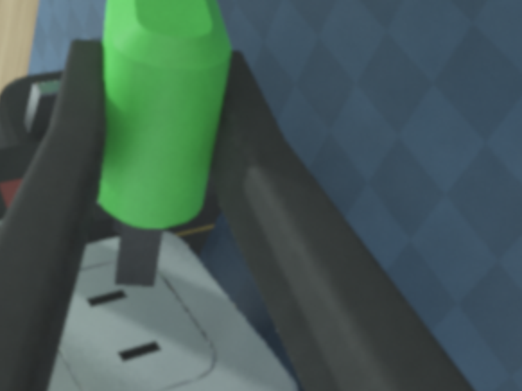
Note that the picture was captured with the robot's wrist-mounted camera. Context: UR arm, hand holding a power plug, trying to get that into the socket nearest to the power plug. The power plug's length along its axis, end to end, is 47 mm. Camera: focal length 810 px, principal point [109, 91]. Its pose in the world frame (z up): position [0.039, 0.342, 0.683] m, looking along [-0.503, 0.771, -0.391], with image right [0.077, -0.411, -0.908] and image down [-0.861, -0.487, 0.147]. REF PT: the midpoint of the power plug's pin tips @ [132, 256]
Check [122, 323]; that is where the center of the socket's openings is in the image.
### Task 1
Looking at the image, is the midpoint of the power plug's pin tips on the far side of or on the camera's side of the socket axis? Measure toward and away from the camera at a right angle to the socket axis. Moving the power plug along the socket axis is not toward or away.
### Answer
Far side

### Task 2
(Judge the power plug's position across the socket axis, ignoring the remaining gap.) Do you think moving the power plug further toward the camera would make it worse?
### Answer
No

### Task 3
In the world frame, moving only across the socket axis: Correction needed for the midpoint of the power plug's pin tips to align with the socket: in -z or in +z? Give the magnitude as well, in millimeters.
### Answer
+z, 3.0 mm

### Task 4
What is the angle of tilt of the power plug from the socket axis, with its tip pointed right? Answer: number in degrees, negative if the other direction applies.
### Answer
-2

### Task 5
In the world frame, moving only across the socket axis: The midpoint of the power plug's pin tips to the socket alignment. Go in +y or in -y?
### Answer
-y

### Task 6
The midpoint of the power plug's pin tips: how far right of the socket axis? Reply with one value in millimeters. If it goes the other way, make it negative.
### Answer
+0.4

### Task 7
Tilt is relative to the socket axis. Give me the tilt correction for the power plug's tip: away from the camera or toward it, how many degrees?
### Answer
Toward the camera, 2°

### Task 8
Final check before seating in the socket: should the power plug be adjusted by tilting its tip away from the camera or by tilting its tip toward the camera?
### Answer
It should be adjusted by tilting its tip 2° toward the camera.

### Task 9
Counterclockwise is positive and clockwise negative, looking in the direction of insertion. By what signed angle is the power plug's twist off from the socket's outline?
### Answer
-23°

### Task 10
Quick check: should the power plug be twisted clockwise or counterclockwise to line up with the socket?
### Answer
counterclockwise

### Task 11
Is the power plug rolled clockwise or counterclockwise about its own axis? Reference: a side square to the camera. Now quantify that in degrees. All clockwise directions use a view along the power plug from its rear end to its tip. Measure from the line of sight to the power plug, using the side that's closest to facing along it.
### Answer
Counterclockwise, 8°

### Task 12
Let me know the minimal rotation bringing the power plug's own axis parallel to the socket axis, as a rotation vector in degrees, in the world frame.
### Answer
[0, 0, 2]

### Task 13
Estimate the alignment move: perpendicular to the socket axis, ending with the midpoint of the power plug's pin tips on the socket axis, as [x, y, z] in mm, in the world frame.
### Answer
[0.1, -4.4, 3.0]

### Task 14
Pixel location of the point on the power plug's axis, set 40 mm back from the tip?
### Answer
[162, 42]

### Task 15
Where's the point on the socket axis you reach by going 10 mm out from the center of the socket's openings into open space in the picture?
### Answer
[127, 277]

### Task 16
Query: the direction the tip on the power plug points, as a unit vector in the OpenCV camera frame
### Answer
[-0.09, 0.85, 0.51]

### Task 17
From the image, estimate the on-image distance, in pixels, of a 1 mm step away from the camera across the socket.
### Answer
4.4

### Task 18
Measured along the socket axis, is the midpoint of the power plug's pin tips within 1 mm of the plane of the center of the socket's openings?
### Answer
No

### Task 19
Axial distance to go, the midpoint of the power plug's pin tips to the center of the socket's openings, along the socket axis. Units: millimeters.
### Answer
9.9 mm

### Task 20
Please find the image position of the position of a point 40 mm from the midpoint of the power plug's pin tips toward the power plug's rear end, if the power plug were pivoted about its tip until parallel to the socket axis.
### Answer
[154, 37]

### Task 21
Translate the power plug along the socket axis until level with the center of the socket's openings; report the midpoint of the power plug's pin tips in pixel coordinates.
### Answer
[127, 301]

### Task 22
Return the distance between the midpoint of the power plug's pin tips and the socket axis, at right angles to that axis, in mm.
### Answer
5.3 mm
